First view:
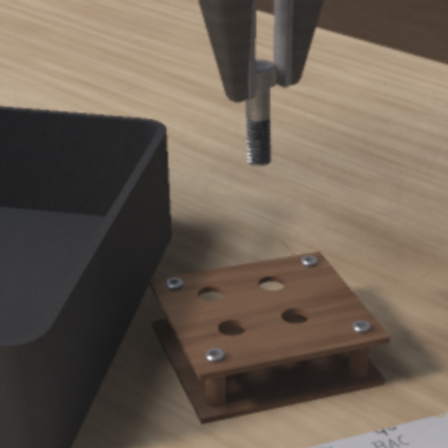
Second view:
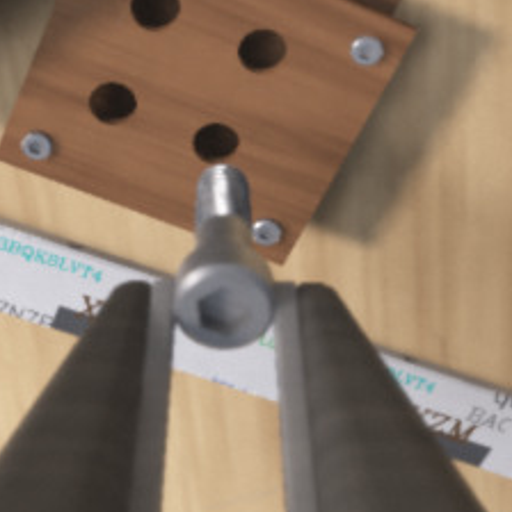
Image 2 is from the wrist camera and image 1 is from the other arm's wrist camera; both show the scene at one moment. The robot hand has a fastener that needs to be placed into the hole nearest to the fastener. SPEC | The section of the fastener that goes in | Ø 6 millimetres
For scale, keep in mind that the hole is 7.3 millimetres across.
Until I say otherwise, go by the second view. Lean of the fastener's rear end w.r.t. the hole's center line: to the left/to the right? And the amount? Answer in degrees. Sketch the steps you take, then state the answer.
Leading end at (223, 186)
20 mm back along its center line: (224, 291)
If it were straight, that would be at (222, 302)
The difference has a component of 2.4 px to the right
At about 10.79 px/mm, that's 2.4 / 10.79 = 0.2 mm
Its rear end leans asin(0.2 / 20) = 1° that way, so its leading end points to the left
=> 1° right
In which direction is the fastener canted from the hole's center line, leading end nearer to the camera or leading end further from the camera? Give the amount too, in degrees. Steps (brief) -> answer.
Leading end at (223, 186)
20 mm back along its center line: (224, 291)
If it were straight, that would be at (222, 302)
The difference has a component of 10.6 px nearer to the camera
At about 8.72 px/mm, that's 10.6 / 8.72 = 1.2 mm
Its rear end leans asin(1.2 / 20) = 3° that way, so its leading end points further from the camera
=> 3° further
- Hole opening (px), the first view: (271, 283)
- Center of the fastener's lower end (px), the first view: (259, 162)
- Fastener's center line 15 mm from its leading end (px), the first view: (257, 100)
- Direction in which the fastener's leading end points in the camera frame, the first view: [0.00, 0.81, 0.59]
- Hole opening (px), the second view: (262, 51)
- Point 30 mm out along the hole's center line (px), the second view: (271, 155)
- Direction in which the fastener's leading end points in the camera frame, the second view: [0.02, -0.34, 0.94]
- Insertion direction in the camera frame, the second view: [0.02, -0.39, 0.92]
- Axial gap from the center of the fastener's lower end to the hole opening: 36.3 mm
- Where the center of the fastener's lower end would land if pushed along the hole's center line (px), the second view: (224, 54)
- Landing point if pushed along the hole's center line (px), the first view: (257, 291)
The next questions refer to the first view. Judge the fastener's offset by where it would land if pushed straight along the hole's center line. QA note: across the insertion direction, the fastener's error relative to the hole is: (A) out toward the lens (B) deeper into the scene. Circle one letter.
A
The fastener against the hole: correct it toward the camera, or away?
away
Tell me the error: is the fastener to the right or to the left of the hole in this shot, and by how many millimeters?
To the left, 3.8 millimeters
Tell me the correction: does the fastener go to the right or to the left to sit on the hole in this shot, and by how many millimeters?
To the right, 3.8 millimeters
